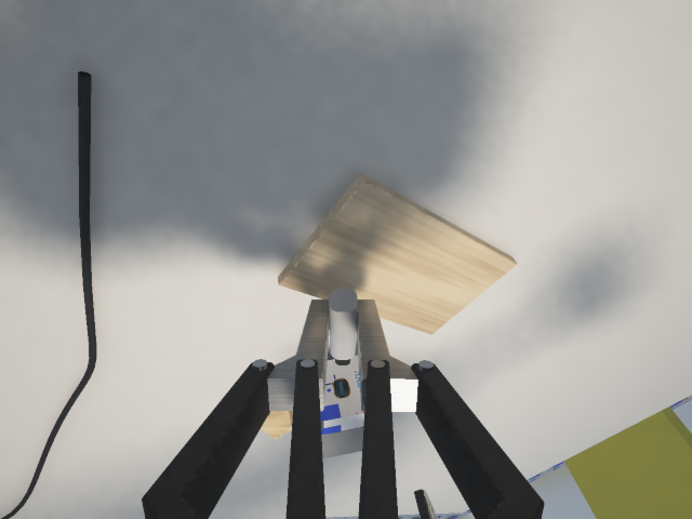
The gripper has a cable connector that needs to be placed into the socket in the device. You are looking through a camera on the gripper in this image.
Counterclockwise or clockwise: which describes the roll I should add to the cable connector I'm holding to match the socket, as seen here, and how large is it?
Counterclockwise, 11.9°.
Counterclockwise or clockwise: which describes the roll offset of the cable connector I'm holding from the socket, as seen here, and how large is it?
Clockwise, 11.9°.
